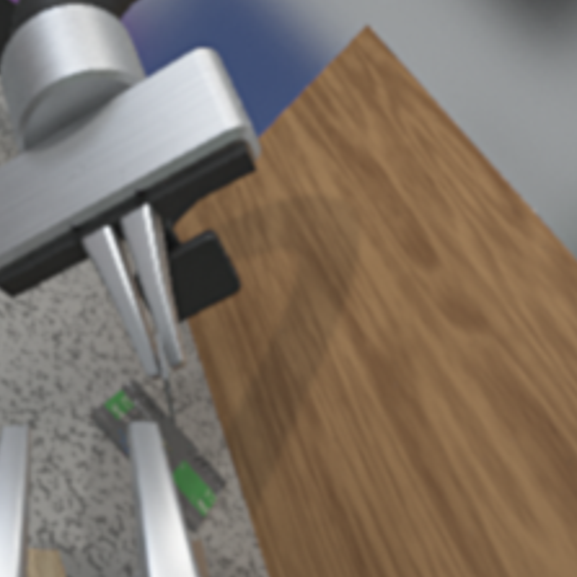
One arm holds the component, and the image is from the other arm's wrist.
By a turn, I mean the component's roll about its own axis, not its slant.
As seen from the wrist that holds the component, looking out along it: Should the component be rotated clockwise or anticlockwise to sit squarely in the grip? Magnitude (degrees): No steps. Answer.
19° clockwise
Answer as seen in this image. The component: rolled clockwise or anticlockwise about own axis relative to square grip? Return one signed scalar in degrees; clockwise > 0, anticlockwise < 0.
+19
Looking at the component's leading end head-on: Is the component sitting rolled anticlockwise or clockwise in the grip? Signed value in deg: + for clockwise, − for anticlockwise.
+19
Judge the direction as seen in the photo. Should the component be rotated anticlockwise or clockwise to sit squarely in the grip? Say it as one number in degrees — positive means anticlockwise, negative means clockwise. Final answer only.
+19
